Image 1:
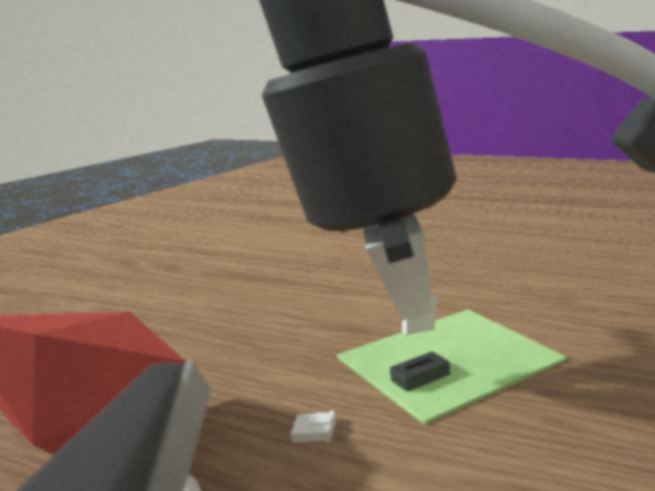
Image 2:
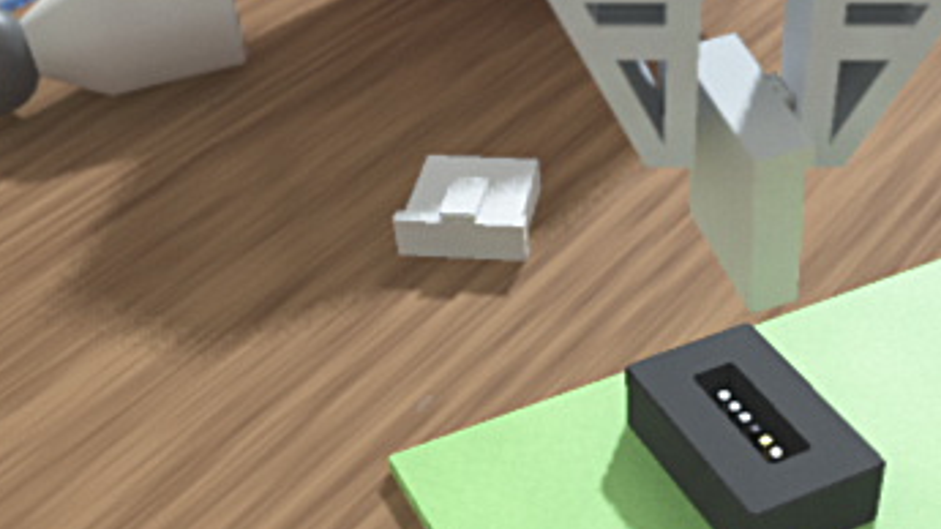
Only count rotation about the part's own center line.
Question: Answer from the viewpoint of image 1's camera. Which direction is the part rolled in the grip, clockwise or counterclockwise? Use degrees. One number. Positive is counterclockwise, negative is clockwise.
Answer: +19
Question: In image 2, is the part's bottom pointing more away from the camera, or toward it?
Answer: Away
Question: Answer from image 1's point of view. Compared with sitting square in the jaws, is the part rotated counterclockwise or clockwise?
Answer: Counterclockwise
